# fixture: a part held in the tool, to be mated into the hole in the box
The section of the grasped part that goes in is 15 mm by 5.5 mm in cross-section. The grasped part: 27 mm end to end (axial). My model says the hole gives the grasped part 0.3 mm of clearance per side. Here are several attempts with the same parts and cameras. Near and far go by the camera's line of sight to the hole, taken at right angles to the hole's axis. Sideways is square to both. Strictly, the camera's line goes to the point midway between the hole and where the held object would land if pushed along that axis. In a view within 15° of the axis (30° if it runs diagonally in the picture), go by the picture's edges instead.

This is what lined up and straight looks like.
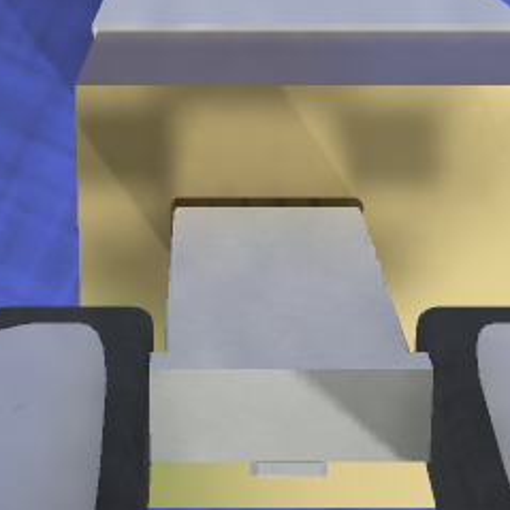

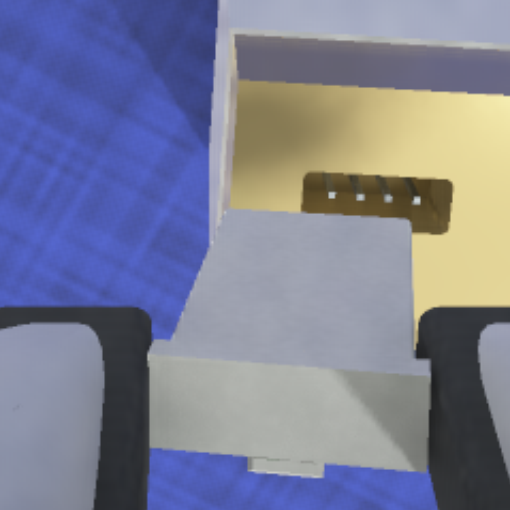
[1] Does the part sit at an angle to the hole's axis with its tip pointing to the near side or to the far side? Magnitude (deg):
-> 5.0 degrees to the far side
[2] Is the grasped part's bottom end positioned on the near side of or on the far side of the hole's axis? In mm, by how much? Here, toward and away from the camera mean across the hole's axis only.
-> 9.7 mm to the near side
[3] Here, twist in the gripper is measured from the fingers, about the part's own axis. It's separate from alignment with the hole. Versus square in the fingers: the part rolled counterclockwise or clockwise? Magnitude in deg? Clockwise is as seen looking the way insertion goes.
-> 0.2 degrees clockwise
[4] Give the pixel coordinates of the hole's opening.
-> (376, 203)
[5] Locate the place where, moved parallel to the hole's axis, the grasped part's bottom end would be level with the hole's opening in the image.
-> (291, 135)

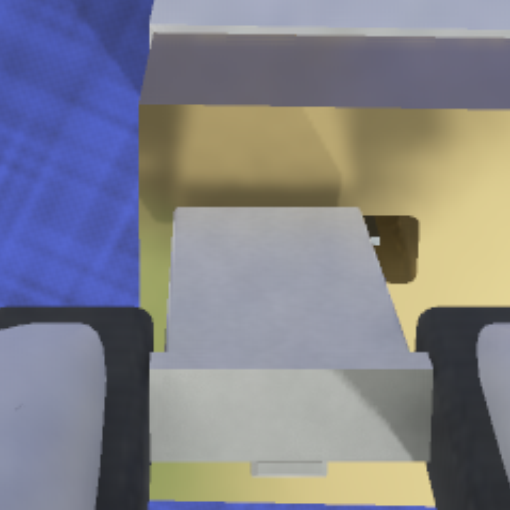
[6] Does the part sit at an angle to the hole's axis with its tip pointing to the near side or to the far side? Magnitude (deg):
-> 4.0 degrees to the far side
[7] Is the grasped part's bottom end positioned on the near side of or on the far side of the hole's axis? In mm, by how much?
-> 2.7 mm to the near side
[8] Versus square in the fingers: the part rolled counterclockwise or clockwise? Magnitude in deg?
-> 0.0 degrees
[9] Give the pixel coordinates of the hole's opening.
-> (323, 248)
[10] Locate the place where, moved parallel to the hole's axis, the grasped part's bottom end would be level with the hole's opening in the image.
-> (266, 224)

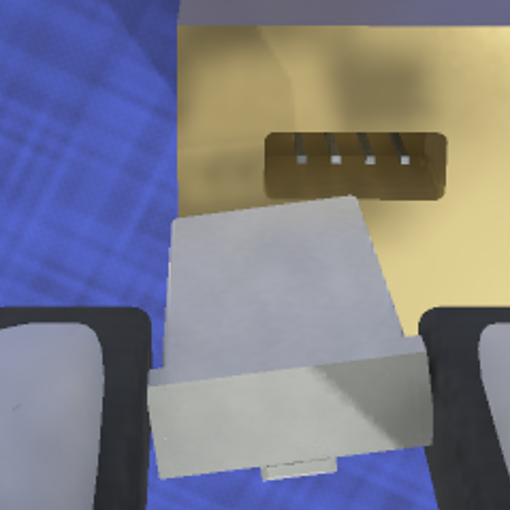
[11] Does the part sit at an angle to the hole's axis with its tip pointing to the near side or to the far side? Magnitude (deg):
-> 1.8 degrees to the far side
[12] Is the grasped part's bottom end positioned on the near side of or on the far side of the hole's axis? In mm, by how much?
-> 1.7 mm to the far side
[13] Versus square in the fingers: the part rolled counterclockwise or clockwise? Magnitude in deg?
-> 7.9 degrees counterclockwise
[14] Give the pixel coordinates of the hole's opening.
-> (355, 166)
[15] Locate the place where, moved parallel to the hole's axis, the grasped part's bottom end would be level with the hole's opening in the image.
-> (264, 201)

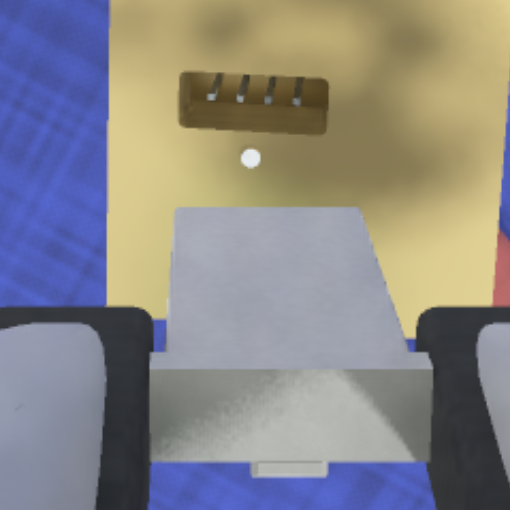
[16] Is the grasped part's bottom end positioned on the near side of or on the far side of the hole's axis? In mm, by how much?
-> 2.5 mm to the far side
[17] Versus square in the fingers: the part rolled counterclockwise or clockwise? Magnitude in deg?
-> 0.0 degrees
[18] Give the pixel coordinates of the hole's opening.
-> (252, 103)
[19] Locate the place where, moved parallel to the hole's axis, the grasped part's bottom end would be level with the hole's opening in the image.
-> (284, 133)

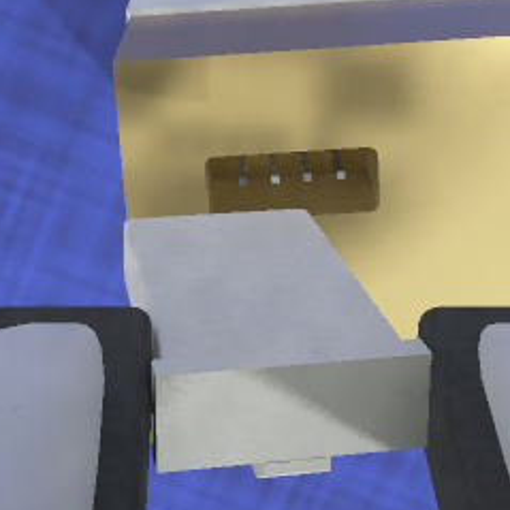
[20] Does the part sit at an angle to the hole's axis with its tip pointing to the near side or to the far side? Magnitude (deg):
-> 0.8 degrees to the far side
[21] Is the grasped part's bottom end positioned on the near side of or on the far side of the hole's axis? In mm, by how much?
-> 0.1 mm to the far side
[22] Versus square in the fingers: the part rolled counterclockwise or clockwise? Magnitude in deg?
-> 0.1 degrees counterclockwise
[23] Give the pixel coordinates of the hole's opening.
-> (292, 184)
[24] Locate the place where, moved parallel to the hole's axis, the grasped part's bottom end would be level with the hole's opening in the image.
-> (217, 190)

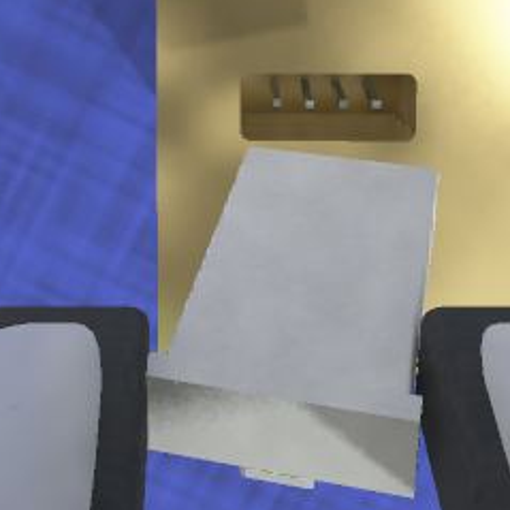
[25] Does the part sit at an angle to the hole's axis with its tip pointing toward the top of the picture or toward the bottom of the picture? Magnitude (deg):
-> 17.4 degrees up
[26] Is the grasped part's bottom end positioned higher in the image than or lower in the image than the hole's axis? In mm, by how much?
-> 3.3 mm lower
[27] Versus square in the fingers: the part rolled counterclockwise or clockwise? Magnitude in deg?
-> 1.1 degrees counterclockwise
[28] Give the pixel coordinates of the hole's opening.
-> (328, 107)
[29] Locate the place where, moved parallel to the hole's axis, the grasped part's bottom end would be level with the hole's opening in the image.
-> (327, 143)

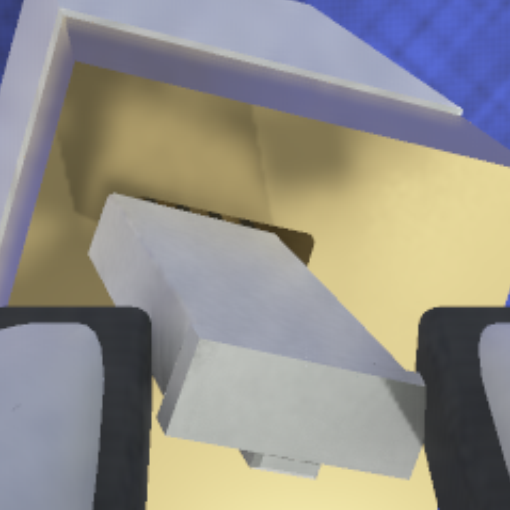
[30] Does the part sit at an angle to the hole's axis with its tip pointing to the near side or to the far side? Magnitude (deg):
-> 3.6 degrees to the near side
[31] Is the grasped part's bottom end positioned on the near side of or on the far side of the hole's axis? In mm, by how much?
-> 2.1 mm to the near side
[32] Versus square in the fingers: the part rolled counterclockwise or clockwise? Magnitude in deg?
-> 20.2 degrees clockwise
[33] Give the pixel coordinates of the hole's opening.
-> (217, 250)
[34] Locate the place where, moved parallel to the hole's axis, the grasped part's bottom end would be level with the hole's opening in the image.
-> (182, 239)
